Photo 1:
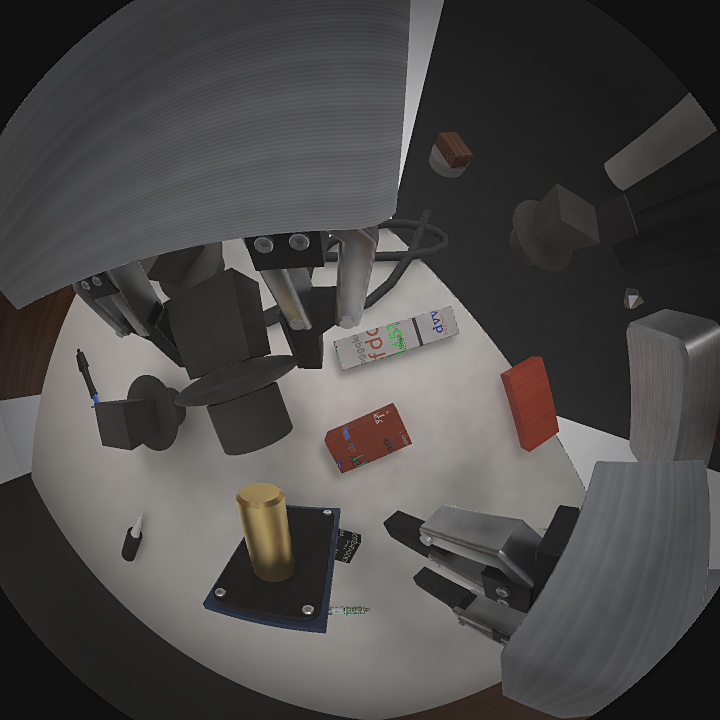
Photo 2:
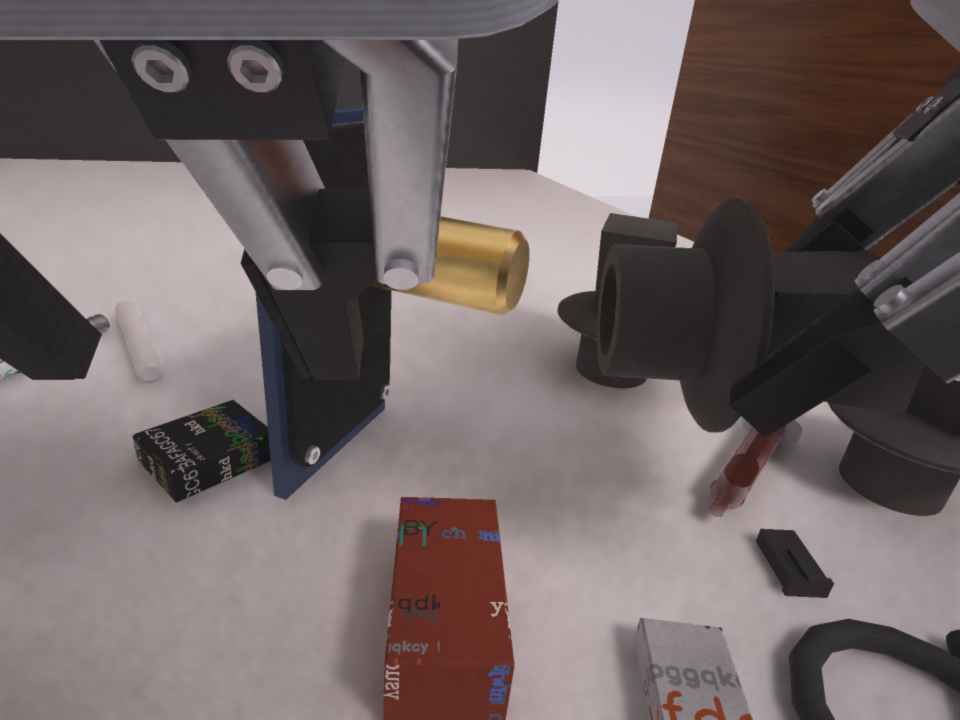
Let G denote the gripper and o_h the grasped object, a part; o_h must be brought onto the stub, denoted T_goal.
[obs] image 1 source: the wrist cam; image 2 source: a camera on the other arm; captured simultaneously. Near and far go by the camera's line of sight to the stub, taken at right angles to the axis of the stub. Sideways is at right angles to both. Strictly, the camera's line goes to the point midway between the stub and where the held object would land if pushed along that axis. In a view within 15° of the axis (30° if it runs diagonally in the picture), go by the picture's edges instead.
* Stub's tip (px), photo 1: (259, 492)
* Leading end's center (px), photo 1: (258, 439)
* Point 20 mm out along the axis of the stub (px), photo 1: (254, 451)
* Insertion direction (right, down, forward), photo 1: [0.00, 1.00, 0.03]
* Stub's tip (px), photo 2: (518, 275)
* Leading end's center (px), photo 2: (607, 310)
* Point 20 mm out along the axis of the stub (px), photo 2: (593, 290)
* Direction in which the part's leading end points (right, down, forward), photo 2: [-1.00, -0.06, 0.05]
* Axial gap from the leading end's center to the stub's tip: 25 mm
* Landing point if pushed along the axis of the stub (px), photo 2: (515, 290)
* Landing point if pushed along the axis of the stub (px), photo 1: (264, 488)
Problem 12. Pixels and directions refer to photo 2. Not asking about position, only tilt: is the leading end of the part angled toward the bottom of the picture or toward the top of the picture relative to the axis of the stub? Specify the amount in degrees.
9° down
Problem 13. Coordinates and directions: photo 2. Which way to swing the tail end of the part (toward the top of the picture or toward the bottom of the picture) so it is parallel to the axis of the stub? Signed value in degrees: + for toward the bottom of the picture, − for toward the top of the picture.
9
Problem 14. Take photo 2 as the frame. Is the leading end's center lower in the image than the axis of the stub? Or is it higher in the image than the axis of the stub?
Lower
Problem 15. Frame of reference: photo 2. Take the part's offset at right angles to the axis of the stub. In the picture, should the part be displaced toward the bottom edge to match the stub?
No
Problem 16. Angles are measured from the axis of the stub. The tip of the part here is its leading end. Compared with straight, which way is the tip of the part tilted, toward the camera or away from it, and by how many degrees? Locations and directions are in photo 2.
Toward the camera, 16°
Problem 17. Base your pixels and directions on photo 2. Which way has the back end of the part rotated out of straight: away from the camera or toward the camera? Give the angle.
Away from the camera, 16°
